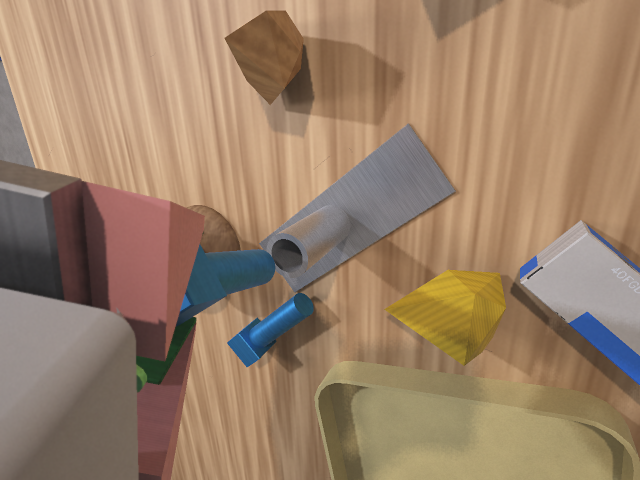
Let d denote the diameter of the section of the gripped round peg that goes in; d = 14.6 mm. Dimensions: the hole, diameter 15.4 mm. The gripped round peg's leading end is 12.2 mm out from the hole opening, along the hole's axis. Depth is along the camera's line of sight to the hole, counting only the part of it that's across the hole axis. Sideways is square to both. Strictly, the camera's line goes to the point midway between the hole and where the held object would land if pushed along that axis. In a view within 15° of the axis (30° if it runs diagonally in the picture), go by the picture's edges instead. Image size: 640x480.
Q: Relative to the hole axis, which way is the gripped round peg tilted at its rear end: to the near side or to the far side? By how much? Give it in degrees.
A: near side, 19°

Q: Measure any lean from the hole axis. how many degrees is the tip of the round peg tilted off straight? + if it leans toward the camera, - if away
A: -19°

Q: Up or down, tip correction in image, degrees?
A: Up 10°

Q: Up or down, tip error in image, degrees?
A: Down 10°

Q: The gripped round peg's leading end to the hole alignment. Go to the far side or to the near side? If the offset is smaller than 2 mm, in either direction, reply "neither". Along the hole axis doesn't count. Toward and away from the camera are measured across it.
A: near side

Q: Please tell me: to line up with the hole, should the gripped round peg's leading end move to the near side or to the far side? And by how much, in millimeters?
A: near side, 5.4 mm
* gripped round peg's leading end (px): [258, 267]
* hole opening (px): [286, 256]
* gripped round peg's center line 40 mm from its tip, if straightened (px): [185, 316]
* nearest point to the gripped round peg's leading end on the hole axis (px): [271, 267]
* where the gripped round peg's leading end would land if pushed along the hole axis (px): [275, 256]
